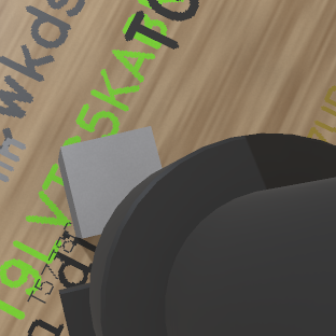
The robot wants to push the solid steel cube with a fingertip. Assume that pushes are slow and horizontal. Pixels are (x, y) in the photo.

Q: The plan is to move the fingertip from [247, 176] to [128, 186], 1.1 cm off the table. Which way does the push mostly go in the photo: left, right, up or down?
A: left

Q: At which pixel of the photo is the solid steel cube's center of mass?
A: [110, 186]

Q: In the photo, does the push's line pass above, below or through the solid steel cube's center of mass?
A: Through it

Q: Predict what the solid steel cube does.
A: It slides along with almost no turn.
